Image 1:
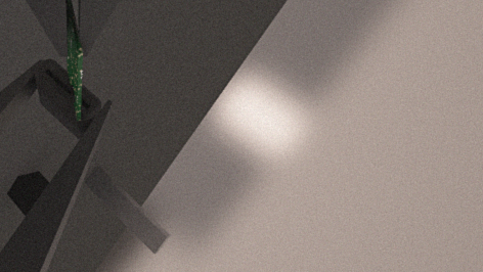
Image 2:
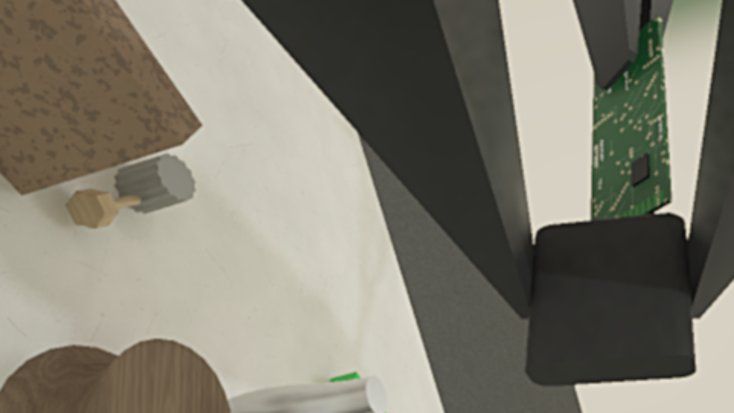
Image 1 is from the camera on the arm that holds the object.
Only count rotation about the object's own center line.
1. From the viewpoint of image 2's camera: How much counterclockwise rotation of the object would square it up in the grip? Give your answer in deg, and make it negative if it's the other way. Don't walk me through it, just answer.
+10

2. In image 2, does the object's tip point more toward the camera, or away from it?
toward

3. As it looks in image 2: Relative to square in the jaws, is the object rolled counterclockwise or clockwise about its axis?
clockwise
